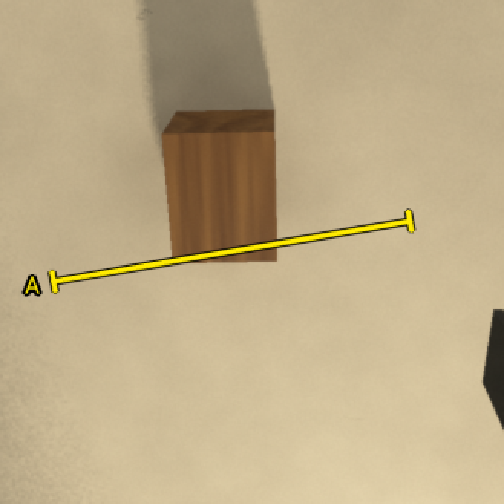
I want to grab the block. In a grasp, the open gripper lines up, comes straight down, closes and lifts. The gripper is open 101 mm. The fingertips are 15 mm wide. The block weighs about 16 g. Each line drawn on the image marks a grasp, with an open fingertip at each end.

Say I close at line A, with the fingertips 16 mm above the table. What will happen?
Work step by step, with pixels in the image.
Open fingertips: (53, 281) and (409, 221)
Way in: clear.
The fingers overlap it by 12 mm from their tips.
Width at the pads: 27 mm
Once gripped, the pads press on it about 5° from head-on.
Weight: about 16 g
Center of mass: (225, 184), 16 mm horizontally from the middle of where it's gripped
The pads can hold that.
Answer: It's held firmly, and lifts cleanly.
